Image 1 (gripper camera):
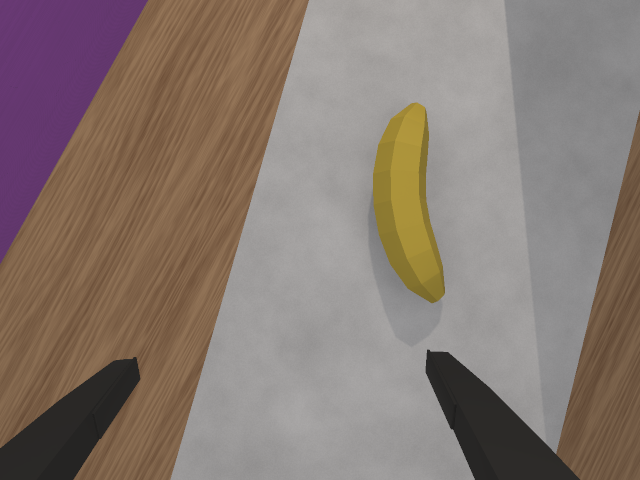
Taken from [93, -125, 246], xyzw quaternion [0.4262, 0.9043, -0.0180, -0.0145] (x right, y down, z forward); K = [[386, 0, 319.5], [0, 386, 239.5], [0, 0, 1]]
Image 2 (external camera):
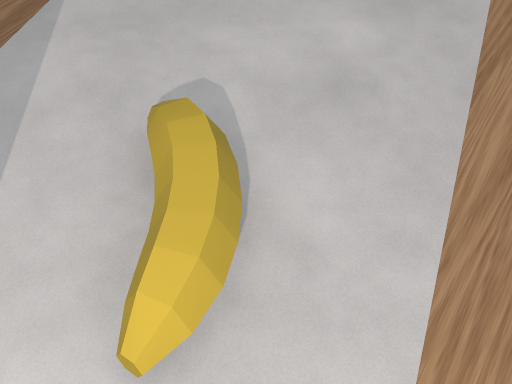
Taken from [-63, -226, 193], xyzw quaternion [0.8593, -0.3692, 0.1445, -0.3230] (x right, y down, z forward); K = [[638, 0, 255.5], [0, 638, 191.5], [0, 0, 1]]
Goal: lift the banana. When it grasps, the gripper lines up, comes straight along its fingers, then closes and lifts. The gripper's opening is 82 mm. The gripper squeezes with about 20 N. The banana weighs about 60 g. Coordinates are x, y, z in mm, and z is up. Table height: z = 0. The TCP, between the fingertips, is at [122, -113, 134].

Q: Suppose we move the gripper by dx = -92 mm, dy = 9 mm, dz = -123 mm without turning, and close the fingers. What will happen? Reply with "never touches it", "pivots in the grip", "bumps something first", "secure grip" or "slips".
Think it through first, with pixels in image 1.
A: Open fingertips: [340, 202] and [473, 199]
Their height above the table: 11 mm
Way in: clear.
The fingers overlap it by 19 mm from their tips.
Width at the pads: 32 mm
Once gripped, the pads press on it about 5° from head-on.
Weight: about 60 g
Center of mass: [406, 201]
The pads can hold that.
Answer: secure grip
